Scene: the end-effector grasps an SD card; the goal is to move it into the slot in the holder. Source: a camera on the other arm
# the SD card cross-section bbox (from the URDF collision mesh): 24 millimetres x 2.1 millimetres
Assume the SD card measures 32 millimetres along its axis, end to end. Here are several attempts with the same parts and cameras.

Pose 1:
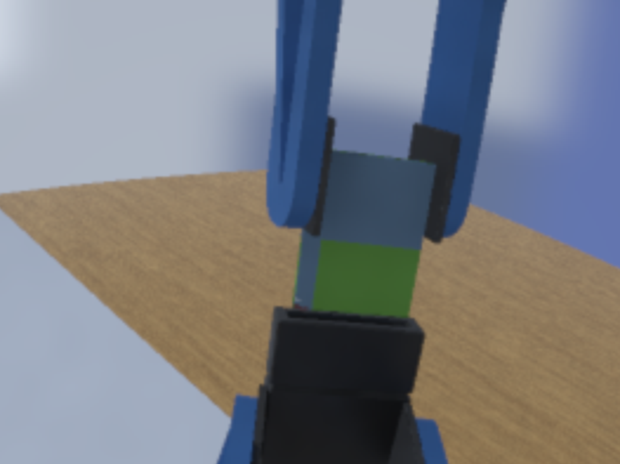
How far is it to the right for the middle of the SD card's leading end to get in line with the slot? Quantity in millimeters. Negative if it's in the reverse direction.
0
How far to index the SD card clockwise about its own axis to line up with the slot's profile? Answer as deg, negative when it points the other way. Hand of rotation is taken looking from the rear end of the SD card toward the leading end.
0
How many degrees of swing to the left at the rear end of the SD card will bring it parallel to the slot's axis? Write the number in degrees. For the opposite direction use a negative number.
0
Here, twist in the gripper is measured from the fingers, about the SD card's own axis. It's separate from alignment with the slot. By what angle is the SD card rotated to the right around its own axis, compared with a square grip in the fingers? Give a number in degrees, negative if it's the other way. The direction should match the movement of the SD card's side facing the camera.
-11
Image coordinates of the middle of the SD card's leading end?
(350, 311)
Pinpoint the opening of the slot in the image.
(350, 318)
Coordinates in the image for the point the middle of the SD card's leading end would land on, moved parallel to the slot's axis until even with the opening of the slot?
(349, 319)
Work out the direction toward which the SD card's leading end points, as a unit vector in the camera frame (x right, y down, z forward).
[-0.10, 0.89, 0.45]
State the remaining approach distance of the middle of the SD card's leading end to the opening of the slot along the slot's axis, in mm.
2 mm

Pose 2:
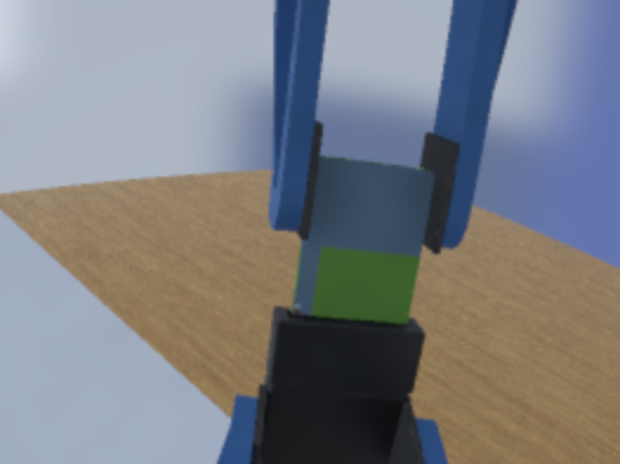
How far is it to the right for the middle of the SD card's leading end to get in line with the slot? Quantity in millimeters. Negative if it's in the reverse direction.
0
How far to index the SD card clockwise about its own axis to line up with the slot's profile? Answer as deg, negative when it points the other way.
0
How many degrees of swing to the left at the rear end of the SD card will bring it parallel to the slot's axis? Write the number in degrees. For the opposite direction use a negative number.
0
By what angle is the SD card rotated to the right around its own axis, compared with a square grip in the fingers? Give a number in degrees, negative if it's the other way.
0
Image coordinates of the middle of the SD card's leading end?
(350, 318)
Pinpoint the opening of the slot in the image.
(350, 318)
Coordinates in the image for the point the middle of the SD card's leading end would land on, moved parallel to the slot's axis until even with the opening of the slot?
(350, 318)
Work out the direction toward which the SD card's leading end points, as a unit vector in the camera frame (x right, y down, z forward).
[-0.11, 0.89, 0.45]
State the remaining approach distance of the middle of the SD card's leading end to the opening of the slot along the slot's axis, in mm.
0 mm

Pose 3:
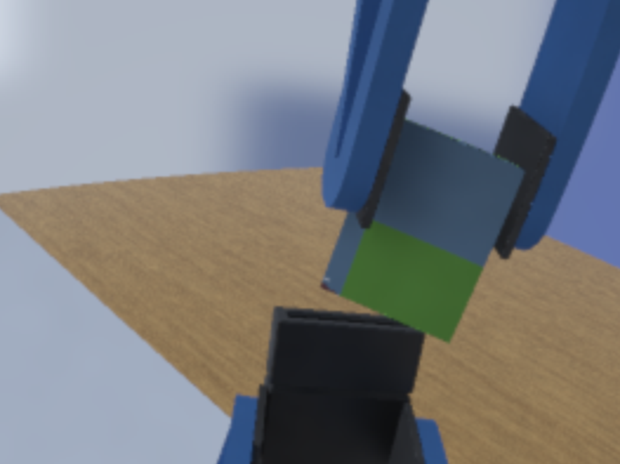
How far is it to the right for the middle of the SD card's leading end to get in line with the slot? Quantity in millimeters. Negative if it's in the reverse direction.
-6
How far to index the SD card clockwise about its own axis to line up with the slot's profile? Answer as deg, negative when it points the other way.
-23
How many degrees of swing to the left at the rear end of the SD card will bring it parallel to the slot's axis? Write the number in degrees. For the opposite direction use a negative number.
11
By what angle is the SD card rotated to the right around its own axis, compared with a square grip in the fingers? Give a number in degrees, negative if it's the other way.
-24
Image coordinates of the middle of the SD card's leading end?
(385, 313)
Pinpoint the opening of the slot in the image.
(350, 318)
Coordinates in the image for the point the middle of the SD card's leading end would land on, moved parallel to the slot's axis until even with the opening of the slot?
(375, 364)
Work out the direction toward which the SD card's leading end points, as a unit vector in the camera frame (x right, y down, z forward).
[-0.29, 0.82, 0.49]
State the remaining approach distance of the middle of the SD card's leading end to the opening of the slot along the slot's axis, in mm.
10 mm

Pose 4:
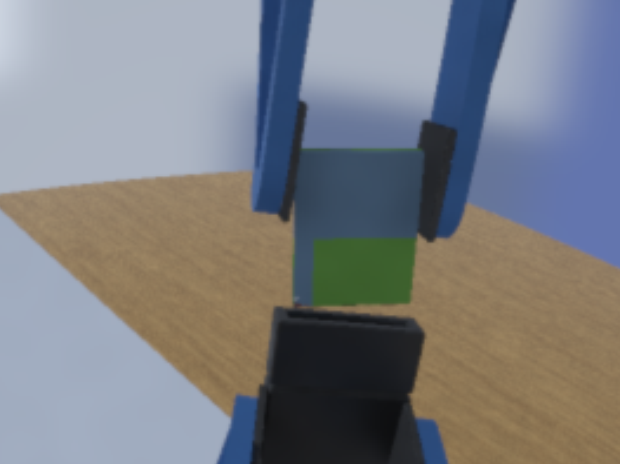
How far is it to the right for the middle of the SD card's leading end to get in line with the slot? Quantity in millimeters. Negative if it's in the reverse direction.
0
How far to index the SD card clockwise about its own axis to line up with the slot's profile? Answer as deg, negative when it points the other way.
0
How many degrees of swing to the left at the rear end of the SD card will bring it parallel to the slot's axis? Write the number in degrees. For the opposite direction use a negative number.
-5
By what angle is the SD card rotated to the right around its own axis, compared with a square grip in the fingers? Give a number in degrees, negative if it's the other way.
1
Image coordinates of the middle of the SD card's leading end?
(351, 303)
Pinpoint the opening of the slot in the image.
(350, 318)
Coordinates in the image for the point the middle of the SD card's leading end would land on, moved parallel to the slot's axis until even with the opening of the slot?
(349, 318)
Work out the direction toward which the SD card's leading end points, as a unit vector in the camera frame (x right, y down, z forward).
[0.01, 0.83, 0.56]
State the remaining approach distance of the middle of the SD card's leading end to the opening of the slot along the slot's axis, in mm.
3 mm

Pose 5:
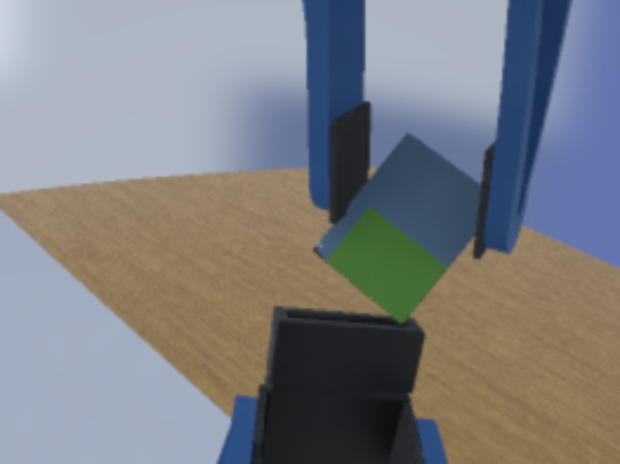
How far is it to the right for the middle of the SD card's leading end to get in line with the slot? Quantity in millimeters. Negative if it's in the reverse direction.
0
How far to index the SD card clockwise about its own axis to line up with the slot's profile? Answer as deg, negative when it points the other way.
-35
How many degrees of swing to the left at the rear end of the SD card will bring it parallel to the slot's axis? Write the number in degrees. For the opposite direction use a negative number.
29
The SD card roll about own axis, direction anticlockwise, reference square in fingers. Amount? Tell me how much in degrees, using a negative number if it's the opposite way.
5
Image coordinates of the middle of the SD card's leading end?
(356, 287)
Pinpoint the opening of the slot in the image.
(350, 318)
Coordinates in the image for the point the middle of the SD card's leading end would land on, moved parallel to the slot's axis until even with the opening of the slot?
(351, 315)
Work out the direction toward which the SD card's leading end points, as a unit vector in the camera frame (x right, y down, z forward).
[-0.61, 0.76, 0.24]
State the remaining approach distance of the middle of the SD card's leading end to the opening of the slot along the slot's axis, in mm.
6 mm

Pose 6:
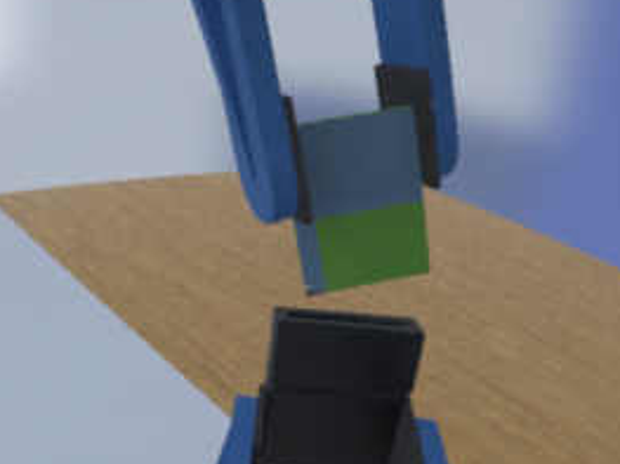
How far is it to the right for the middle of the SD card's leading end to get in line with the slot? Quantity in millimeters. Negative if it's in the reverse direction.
-2
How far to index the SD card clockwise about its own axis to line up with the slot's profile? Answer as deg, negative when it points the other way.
1
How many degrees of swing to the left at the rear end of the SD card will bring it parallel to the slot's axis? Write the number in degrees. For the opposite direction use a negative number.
-15
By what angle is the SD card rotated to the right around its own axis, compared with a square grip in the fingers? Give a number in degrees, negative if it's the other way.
-15
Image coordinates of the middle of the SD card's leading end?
(368, 282)
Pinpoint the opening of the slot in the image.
(350, 318)
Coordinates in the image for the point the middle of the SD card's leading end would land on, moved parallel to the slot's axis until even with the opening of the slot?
(359, 333)
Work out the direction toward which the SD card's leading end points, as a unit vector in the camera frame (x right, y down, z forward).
[0.18, 0.83, 0.53]
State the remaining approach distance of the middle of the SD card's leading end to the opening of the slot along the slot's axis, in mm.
10 mm

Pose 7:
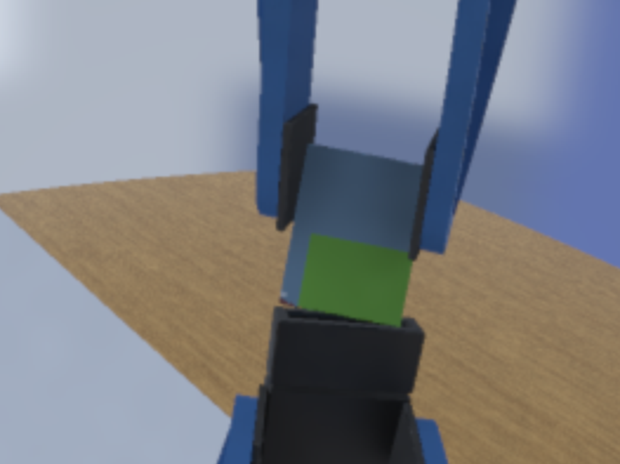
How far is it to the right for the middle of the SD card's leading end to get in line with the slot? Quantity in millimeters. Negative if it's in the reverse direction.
2
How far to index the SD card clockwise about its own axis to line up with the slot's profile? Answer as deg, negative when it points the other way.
-13
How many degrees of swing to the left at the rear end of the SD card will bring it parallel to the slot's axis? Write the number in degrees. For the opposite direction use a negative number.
2
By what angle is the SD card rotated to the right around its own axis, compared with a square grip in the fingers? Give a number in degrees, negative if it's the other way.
11
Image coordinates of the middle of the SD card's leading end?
(339, 315)
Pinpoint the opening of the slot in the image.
(350, 318)
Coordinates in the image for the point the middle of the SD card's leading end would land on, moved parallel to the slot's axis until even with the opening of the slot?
(337, 326)
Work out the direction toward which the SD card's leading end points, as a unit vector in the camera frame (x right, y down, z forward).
[-0.18, 0.97, 0.19]
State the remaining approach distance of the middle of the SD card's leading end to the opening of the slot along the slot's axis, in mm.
2 mm

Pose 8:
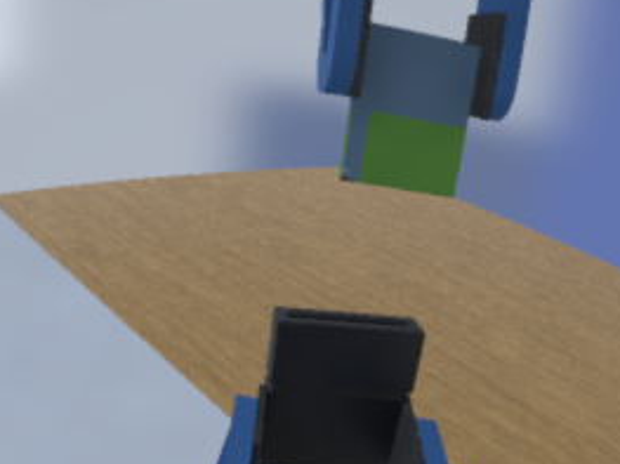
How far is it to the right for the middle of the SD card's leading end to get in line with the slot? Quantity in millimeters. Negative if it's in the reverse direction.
-5
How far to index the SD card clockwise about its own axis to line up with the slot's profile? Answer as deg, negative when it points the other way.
0
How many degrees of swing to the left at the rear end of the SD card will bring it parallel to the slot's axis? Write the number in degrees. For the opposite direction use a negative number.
1
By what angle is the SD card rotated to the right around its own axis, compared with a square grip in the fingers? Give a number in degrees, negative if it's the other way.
0
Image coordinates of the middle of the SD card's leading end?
(396, 188)
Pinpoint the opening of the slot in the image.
(350, 318)
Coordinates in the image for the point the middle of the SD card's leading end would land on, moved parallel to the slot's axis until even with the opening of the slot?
(375, 312)
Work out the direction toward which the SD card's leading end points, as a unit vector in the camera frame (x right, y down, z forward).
[-0.13, 0.90, 0.42]
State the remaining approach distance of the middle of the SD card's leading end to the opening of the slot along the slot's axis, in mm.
27 mm
